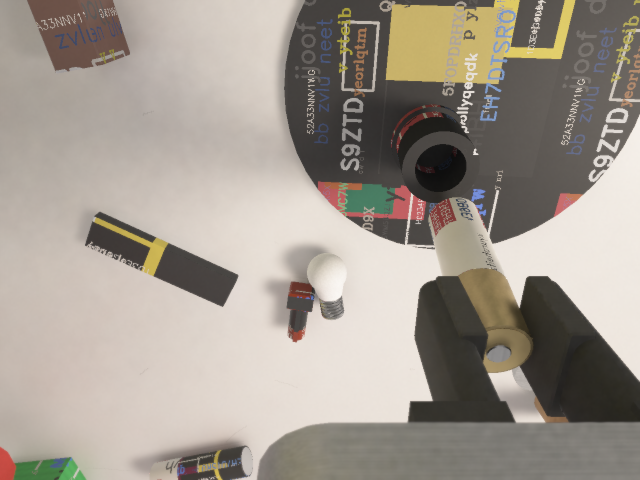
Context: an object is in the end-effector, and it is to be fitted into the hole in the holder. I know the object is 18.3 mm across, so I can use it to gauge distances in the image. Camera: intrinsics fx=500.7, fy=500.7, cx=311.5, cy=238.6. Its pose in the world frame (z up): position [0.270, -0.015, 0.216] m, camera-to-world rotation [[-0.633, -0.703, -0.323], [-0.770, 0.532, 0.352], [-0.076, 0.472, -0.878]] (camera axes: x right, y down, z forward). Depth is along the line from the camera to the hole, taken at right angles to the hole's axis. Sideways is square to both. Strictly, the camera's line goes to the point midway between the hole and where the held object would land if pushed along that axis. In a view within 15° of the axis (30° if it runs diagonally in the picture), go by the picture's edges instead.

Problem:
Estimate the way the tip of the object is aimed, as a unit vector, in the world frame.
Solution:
[0.11, -0.06, -0.99]
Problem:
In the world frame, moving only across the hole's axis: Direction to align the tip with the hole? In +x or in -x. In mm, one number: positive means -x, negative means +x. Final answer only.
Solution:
-15.1
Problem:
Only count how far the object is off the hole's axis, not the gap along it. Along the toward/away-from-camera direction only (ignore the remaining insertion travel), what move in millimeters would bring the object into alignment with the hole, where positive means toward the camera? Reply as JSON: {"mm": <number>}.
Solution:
{"mm": 16.0}
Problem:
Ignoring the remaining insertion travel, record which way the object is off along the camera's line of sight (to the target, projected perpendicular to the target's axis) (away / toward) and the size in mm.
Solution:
Away, 16.0 mm
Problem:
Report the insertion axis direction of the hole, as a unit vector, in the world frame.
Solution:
[0.00, 0.00, -1.00]
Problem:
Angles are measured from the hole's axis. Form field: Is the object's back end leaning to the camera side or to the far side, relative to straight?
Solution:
The back end leans 6.7° to the far side.
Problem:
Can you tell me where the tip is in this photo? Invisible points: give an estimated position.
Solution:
[453, 218]
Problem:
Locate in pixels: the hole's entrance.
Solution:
[440, 168]
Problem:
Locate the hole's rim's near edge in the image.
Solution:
[431, 146]
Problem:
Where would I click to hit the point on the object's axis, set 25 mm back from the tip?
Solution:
[467, 259]
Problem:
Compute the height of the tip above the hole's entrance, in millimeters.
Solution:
10.3
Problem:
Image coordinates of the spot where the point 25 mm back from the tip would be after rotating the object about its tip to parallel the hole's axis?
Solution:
[466, 251]
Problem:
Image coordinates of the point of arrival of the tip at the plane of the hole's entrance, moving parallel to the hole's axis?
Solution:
[448, 206]
